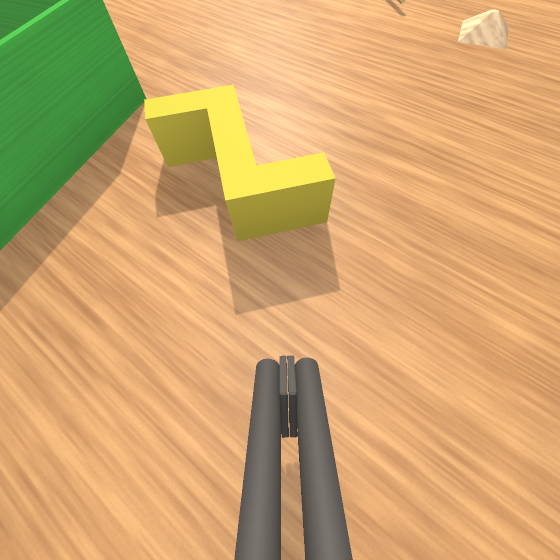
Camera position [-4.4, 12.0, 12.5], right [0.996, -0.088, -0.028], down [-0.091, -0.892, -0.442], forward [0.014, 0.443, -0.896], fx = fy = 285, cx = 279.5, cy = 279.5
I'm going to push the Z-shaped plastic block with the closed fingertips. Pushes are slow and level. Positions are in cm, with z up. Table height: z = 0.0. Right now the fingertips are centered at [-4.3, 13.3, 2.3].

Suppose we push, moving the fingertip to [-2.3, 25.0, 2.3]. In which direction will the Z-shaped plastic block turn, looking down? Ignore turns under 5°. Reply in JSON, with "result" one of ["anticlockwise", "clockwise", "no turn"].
{"result": "anticlockwise"}

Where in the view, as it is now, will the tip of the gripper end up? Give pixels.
[303, 140]

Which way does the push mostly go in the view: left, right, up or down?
up

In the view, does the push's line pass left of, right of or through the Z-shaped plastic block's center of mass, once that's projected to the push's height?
Right of it

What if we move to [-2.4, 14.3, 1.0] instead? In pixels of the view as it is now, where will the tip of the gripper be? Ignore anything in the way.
[333, 352]

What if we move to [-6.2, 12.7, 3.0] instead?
[229, 402]

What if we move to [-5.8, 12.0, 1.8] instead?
[246, 426]

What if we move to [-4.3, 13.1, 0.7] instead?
[288, 387]

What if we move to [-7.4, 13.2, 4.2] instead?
[178, 383]

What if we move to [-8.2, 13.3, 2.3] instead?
[173, 387]
